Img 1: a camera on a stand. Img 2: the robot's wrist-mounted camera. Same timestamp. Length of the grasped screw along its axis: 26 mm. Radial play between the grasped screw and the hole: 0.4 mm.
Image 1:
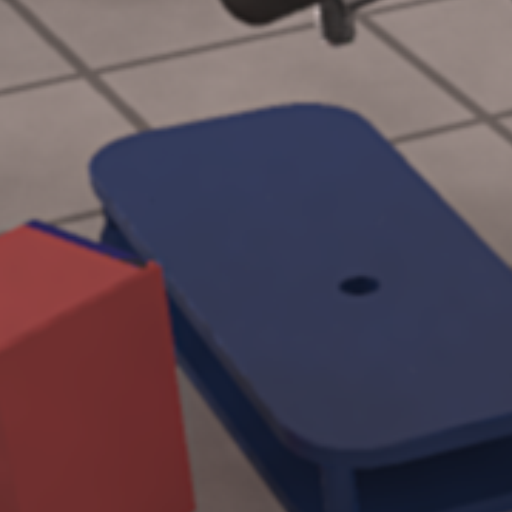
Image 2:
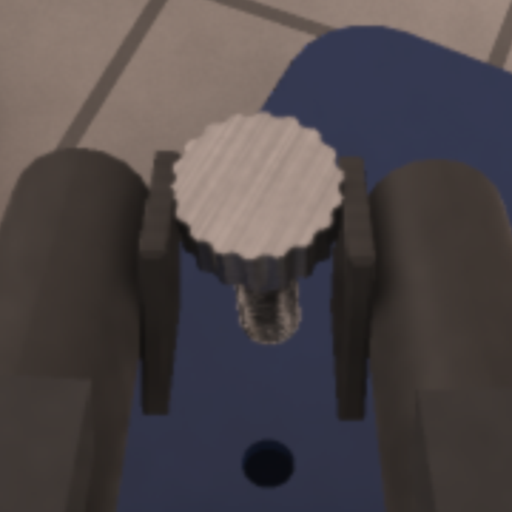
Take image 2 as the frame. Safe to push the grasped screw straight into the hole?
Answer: No. Tilt the grasped screw's rear end 2° right, pivoting on its leading end. Then push it straight in.

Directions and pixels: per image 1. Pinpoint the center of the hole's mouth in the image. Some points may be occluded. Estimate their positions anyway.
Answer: [359, 285]

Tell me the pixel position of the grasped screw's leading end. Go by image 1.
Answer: [338, 38]

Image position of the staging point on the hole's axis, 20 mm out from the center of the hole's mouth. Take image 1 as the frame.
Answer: [348, 175]

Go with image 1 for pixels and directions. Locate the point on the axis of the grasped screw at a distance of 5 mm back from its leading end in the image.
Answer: [334, 9]

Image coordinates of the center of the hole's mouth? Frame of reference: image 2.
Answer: [268, 463]

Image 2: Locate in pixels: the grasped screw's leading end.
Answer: [269, 319]

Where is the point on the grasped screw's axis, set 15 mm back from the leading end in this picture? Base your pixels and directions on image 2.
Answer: [262, 247]

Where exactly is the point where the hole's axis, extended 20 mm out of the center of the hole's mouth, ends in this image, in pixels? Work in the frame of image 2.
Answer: [267, 405]

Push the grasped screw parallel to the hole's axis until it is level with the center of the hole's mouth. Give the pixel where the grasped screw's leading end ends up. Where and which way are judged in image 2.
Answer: [271, 467]

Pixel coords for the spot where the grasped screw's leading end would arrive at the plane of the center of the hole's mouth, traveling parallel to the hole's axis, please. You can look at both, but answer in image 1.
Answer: [363, 285]
